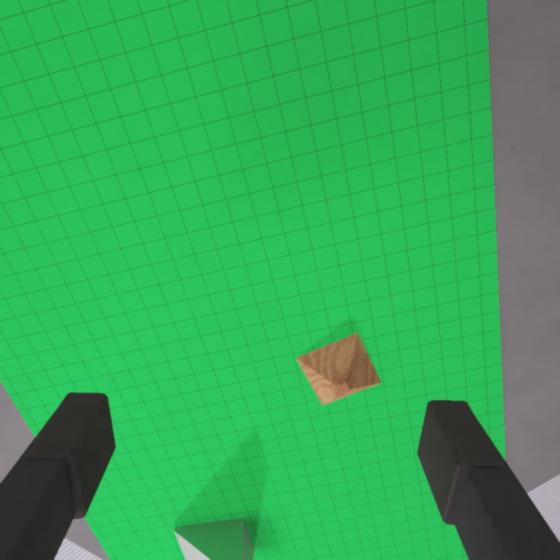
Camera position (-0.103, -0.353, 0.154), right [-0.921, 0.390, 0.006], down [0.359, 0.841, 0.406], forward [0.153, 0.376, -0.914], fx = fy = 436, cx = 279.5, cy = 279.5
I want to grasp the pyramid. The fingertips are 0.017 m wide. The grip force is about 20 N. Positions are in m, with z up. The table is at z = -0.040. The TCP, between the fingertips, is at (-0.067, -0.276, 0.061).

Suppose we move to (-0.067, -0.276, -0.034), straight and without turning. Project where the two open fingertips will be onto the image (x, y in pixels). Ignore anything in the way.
(182, 278) and (360, 283)

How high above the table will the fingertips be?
0.006 m

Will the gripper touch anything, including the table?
No.
